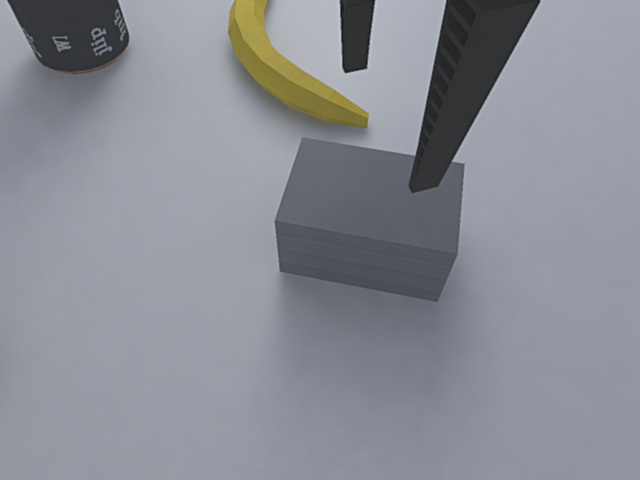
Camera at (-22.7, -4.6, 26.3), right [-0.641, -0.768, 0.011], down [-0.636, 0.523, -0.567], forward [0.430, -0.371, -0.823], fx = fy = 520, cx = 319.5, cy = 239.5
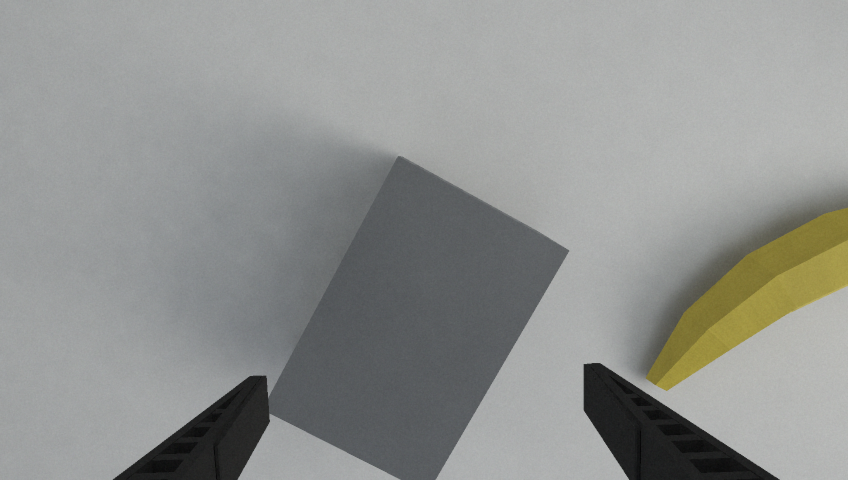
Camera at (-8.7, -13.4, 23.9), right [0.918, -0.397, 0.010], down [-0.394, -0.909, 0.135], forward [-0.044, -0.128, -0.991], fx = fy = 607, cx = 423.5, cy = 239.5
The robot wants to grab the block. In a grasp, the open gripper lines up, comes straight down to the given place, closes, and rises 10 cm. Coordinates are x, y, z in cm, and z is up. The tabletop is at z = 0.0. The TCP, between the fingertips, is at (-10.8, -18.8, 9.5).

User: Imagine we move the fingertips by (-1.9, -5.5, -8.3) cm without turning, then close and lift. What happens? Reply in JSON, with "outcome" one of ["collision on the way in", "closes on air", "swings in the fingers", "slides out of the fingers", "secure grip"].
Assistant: {"outcome": "slides out of the fingers"}
